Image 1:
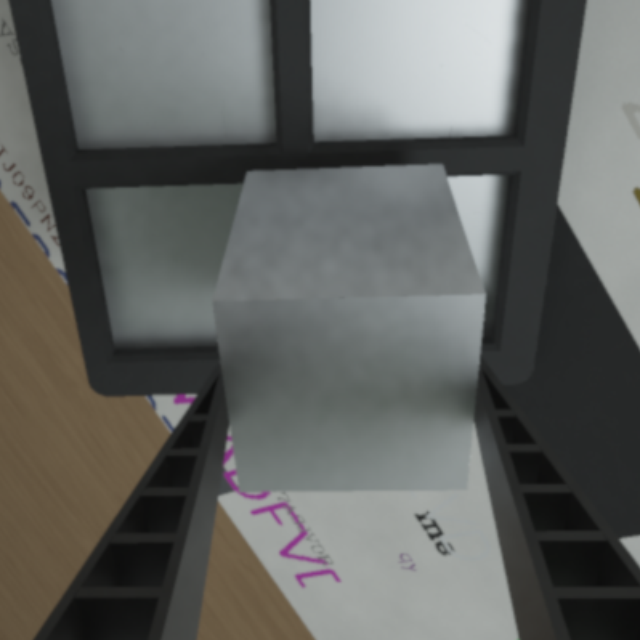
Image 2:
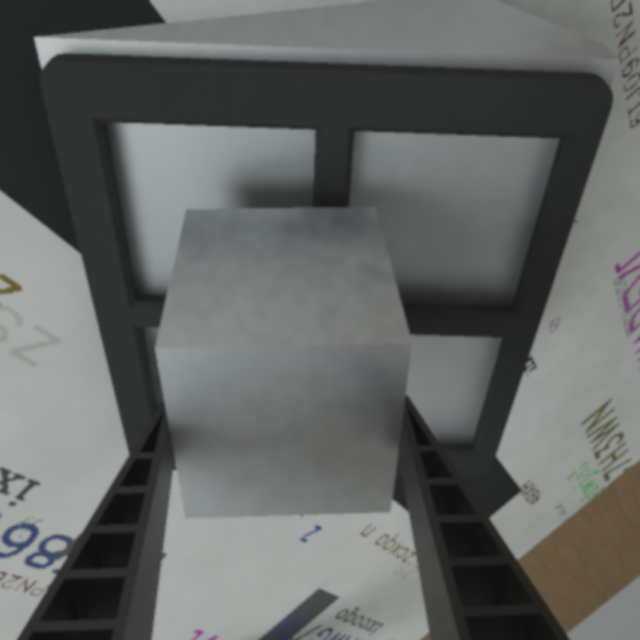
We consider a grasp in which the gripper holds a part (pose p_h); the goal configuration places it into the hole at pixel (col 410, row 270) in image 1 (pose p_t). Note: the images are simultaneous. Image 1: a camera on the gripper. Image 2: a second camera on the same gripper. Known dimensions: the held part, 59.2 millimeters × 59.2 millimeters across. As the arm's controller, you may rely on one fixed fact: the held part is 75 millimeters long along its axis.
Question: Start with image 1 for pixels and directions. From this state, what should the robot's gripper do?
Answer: Swing the part's tail end 4° right and 3° towards the camera, pivoting on its leading end. Shift the part 19.9 mm right and 19.4 mm away from the camera. Then guide it straight in.
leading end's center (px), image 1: (346, 254)
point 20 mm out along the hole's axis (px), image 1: (419, 296)
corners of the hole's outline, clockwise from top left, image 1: (315, 183), (514, 176), (495, 346), (319, 352)
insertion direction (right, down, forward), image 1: [-0.01, -0.48, 0.88]
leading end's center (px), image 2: (283, 291)
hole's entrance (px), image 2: (215, 226)
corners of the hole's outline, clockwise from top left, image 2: (100, 124), (315, 132), (309, 309), (134, 304)
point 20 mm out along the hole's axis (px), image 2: (209, 258)
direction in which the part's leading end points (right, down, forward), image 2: [-0.05, -0.67, 0.74]
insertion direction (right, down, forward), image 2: [0.00, -0.71, 0.70]
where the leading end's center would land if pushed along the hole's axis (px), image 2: (285, 265)
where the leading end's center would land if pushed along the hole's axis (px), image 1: (343, 234)
